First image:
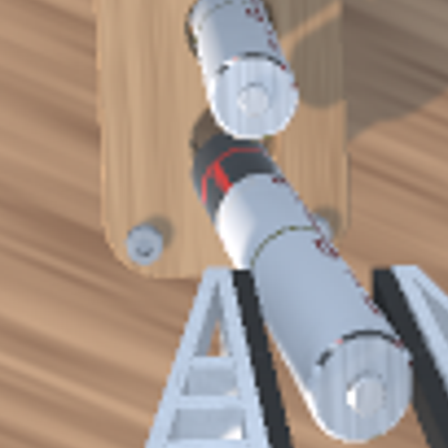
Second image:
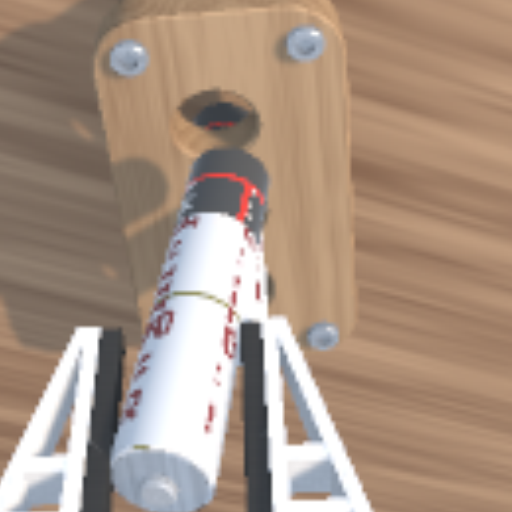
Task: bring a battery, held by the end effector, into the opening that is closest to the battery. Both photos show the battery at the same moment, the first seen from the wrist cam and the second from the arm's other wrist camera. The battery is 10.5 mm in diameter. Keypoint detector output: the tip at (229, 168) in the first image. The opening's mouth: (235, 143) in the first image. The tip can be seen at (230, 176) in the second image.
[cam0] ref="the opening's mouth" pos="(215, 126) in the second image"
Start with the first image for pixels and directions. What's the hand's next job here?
Swing the battery's tail end 10° to the left and 3° toward the viewer, pivoting on its tip. Move the battery 1.6 mm to the right and 1.4 mm away from the viewer. Then slide it straight in.
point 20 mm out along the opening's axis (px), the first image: (255, 217)
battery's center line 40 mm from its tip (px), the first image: (347, 361)
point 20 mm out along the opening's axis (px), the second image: (216, 228)
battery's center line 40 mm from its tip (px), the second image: (168, 446)
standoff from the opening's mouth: 9.4 mm
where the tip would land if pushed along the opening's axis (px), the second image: (229, 131)
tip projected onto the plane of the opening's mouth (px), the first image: (222, 136)
